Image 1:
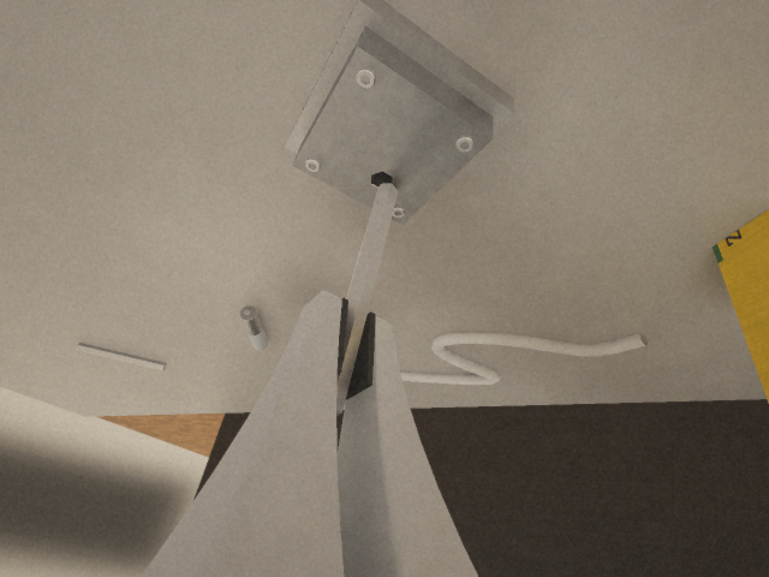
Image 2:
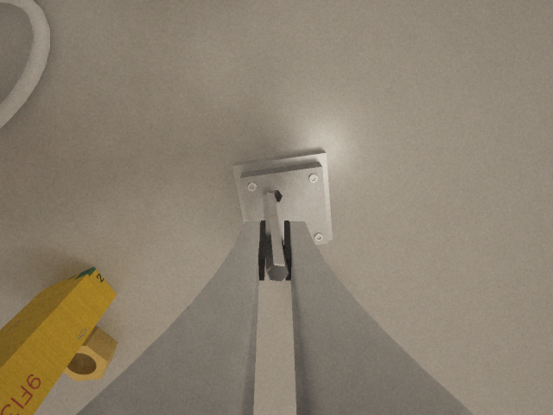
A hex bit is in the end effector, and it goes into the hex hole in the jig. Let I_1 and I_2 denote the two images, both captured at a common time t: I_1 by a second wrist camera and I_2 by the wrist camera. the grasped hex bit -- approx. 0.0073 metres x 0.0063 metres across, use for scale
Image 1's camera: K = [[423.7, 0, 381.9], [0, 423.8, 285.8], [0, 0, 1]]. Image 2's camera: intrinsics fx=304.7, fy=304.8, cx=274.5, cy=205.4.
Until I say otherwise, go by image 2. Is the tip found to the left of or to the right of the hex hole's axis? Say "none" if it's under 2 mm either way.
Left
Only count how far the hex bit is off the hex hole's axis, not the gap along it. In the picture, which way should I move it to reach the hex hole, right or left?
right
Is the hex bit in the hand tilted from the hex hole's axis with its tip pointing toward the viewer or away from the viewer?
Away
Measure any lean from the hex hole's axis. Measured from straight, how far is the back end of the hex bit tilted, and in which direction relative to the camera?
3°, toward the camera
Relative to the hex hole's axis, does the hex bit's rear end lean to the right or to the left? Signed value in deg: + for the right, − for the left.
1
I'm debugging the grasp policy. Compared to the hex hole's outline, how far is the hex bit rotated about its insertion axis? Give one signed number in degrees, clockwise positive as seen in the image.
18°
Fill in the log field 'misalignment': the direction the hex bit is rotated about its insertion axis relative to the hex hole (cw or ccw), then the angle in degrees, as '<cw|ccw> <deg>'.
cw 18
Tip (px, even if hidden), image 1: x=388, y=189
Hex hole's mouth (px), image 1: x=382, y=181
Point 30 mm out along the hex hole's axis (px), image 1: x=366, y=252
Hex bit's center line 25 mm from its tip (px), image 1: x=371, y=248
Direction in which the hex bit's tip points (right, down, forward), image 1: [0.20, -0.83, 0.53]
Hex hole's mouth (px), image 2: x=274, y=196
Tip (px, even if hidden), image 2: x=269, y=198
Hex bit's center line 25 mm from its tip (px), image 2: x=271, y=214
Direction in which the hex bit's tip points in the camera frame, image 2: [-0.05, -0.34, 0.94]
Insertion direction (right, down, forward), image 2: [-0.03, -0.38, 0.92]
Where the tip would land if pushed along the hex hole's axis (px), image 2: x=269, y=196
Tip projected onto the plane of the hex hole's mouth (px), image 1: x=388, y=186
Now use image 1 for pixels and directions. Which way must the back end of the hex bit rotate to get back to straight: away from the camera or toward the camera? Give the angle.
Toward the camera, 2°
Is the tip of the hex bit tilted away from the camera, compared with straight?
No
